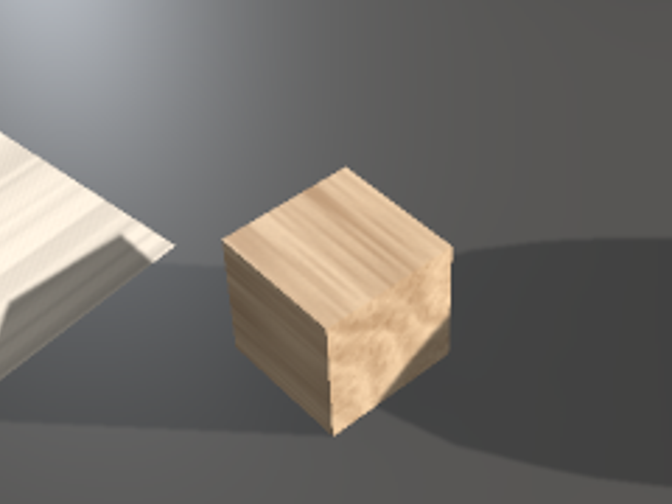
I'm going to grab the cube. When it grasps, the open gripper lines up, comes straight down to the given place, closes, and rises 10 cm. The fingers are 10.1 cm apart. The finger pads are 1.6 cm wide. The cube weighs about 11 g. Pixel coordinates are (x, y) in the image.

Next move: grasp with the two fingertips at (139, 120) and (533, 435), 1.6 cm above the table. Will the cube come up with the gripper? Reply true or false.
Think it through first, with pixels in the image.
Way in: clear.
The fingers overlap it by 1.0 cm from their tips.
Width at the pads: 2.5 cm
Once gripped, the pads press on it head-on.
Weight: about 11 g
Center of mass: (339, 298), 0.1 cm horizontally from the middle of where it's gripped
The pads can hold that.
Answer: true
